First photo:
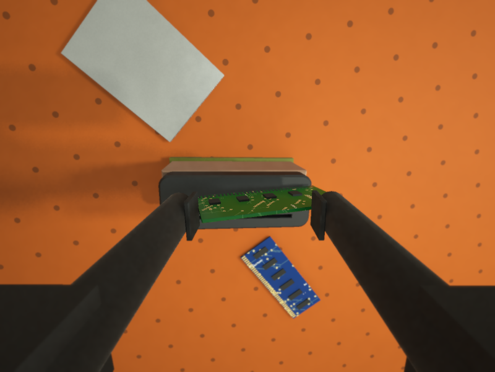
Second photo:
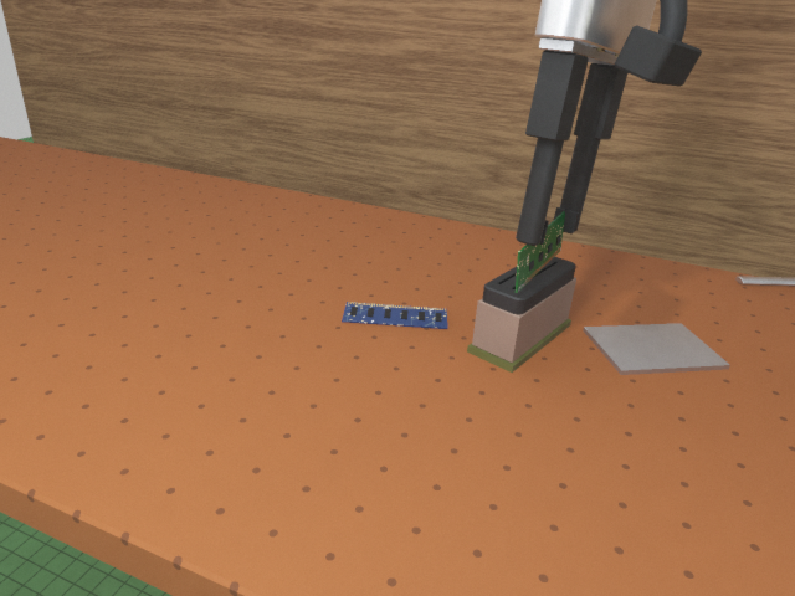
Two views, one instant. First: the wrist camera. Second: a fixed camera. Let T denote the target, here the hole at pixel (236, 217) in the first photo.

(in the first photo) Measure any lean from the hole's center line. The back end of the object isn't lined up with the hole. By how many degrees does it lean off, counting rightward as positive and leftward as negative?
+9°

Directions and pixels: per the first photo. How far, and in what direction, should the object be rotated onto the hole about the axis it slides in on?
2 degrees clockwise

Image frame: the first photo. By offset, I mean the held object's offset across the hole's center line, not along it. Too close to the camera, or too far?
Too close.

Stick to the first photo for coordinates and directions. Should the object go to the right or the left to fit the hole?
It should go to the left.

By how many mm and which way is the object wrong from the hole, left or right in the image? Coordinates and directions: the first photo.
16.1 mm right

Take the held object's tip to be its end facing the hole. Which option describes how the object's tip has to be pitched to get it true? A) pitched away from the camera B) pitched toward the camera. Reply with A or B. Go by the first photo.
A
